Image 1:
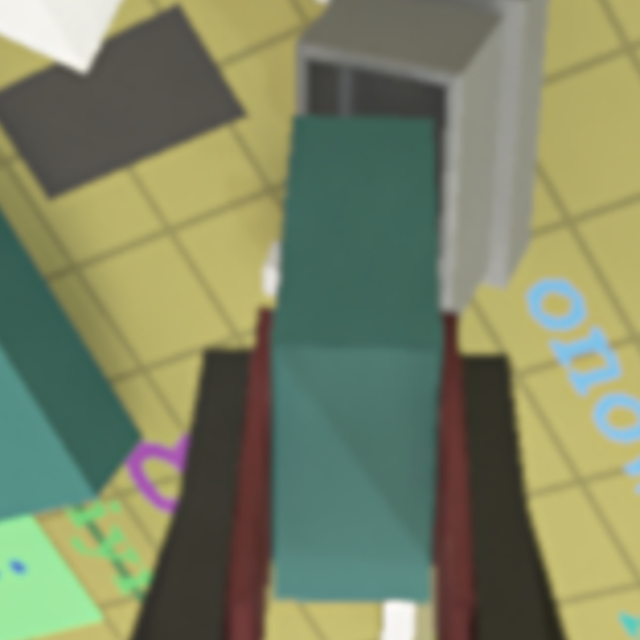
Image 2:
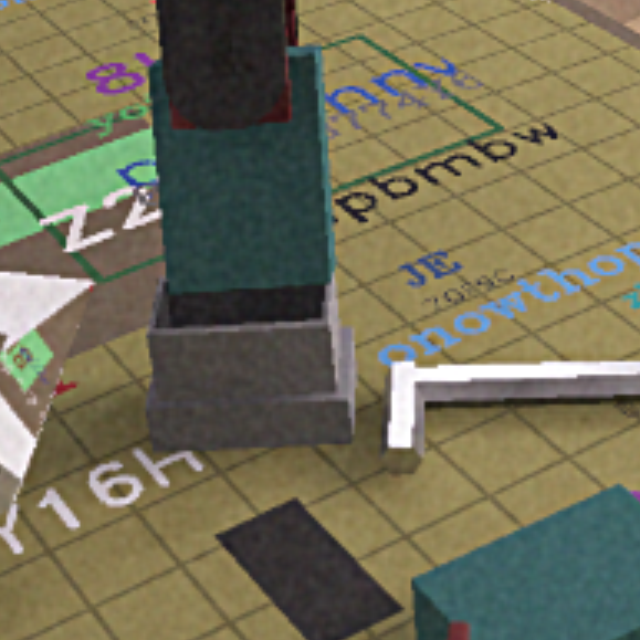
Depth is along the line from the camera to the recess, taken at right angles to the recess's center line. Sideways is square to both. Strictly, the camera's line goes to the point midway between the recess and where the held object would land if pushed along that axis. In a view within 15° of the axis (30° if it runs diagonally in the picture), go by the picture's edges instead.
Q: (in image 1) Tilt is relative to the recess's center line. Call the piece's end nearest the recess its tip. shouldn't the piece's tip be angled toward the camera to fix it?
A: yes

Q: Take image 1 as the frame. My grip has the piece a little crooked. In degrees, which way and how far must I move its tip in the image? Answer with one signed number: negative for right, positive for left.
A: -17°

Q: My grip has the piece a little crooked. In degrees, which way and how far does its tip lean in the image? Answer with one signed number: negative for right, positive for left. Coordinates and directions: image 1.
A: 17°

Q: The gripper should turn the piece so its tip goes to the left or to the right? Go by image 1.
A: So the tip goes to the right.

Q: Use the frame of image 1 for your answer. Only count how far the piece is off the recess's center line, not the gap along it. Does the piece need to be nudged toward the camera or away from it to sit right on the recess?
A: Toward it

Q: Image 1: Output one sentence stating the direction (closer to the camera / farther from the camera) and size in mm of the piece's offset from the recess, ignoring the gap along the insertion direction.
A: The piece is 2.1 mm farther from the camera.
